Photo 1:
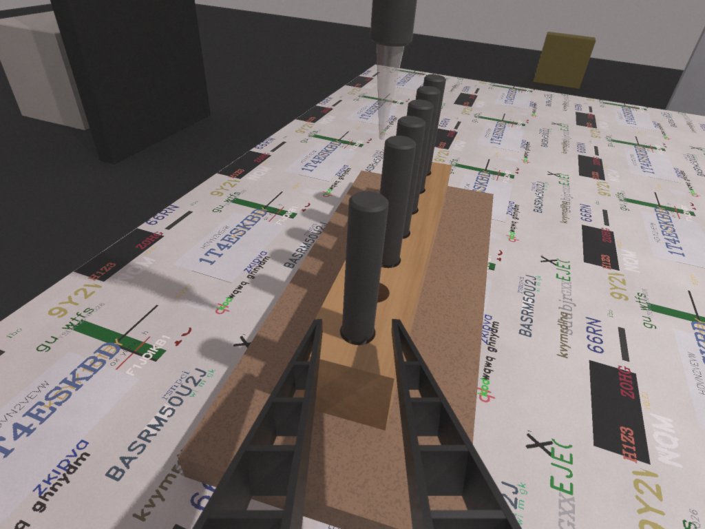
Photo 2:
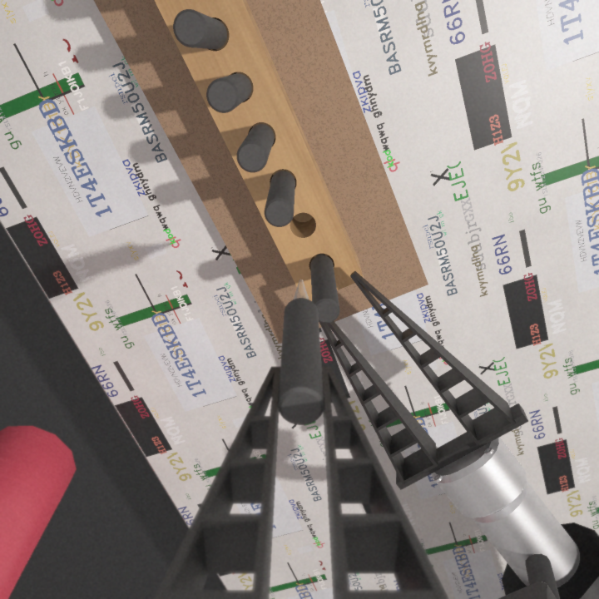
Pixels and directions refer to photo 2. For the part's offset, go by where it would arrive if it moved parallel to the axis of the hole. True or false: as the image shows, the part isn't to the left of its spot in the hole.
False
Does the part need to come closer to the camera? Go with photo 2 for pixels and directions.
Yes.
